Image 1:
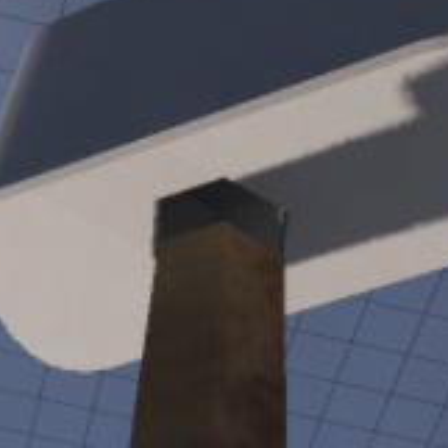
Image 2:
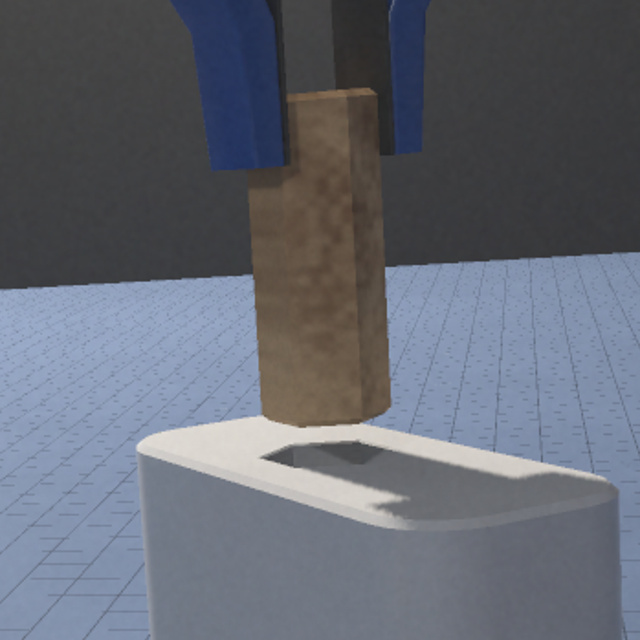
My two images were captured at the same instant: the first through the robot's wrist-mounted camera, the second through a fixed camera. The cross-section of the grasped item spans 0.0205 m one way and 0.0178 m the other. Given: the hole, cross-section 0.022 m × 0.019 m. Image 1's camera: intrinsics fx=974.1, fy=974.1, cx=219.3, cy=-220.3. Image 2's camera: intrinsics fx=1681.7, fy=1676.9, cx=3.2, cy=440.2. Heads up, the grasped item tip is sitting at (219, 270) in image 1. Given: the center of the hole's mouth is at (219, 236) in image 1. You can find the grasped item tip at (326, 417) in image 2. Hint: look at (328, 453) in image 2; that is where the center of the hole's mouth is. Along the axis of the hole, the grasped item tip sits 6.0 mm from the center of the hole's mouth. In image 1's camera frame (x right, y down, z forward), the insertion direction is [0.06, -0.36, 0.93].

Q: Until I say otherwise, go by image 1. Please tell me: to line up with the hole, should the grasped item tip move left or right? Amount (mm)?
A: 0 mm
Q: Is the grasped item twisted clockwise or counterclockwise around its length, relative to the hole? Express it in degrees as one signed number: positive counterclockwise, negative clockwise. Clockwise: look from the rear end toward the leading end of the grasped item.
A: 0
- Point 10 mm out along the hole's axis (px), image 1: (214, 293)
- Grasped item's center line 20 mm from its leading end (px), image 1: (210, 404)
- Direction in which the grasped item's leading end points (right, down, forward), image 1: [0.06, -0.36, 0.93]
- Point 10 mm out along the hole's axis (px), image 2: (325, 392)
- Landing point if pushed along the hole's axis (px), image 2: (328, 454)
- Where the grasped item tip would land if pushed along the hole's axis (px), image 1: (221, 236)
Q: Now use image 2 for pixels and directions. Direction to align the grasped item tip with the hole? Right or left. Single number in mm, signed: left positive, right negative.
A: 0
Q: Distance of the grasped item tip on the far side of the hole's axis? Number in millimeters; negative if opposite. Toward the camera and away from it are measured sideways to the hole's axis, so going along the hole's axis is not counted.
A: 0
